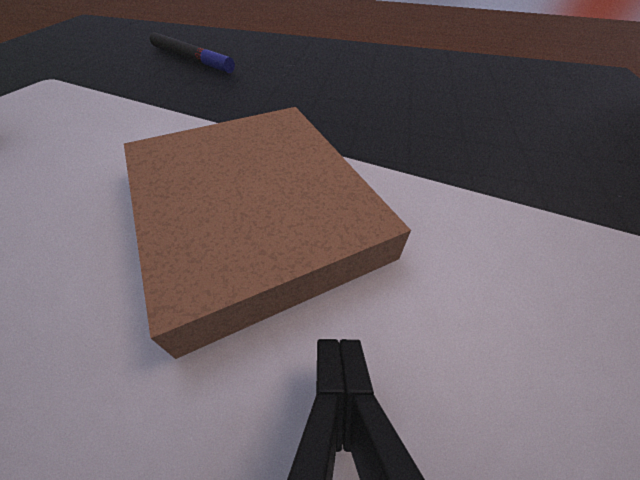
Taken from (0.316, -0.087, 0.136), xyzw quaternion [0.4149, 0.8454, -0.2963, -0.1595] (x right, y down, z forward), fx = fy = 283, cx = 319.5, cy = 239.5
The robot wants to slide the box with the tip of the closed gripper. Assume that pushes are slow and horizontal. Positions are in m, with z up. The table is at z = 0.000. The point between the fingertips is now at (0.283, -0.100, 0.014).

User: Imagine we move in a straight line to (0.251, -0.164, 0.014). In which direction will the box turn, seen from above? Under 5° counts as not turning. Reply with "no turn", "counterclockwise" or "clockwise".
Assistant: no turn

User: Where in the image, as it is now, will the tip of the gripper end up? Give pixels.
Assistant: (275, 241)

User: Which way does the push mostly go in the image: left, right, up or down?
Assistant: up

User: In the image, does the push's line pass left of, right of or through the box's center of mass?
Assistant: Through it

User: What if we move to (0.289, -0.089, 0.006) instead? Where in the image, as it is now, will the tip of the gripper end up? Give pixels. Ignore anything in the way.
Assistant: (349, 398)

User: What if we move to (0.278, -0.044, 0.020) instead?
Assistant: (485, 453)

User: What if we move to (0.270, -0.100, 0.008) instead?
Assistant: (353, 344)
